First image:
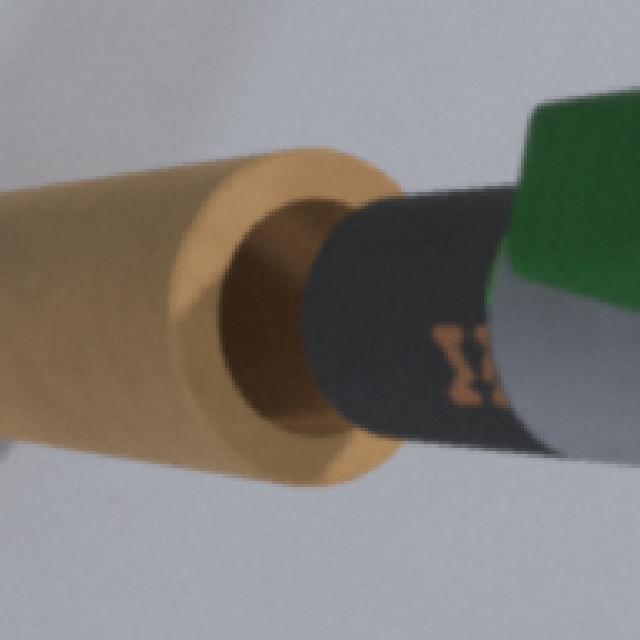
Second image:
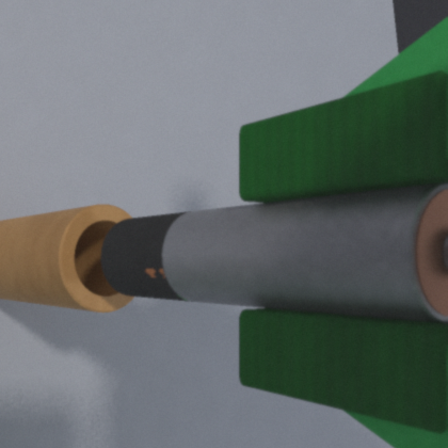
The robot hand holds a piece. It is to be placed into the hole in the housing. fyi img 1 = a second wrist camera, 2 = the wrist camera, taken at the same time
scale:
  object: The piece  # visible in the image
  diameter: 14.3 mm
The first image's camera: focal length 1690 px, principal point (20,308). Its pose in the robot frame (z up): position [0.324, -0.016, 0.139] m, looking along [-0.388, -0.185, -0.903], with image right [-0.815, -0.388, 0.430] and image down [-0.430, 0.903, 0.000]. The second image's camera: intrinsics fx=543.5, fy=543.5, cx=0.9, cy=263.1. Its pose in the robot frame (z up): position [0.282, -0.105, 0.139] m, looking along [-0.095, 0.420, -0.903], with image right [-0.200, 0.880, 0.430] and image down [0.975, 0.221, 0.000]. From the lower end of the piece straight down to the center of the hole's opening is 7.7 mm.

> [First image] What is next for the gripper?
It's lined up and straight, so slide it straight in.
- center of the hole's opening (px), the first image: (319,317)
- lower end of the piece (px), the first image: (399,317)
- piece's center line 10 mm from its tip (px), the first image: (518,318)
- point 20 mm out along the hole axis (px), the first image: (546,319)
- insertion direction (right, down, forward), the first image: [-0.43, 0.00, 0.90]
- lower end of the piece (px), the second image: (131,257)
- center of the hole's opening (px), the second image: (106,258)
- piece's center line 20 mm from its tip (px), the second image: (217,256)
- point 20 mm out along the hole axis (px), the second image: (180,257)
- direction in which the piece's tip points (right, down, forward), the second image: [-0.43, 0.00, 0.90]
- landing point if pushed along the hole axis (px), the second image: (106,257)
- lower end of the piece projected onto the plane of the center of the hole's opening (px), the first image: (321,317)

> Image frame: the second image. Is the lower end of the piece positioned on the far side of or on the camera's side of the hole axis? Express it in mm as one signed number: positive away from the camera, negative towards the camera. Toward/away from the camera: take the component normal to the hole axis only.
-0.1

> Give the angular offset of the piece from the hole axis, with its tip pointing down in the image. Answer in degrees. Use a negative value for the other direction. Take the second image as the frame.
0
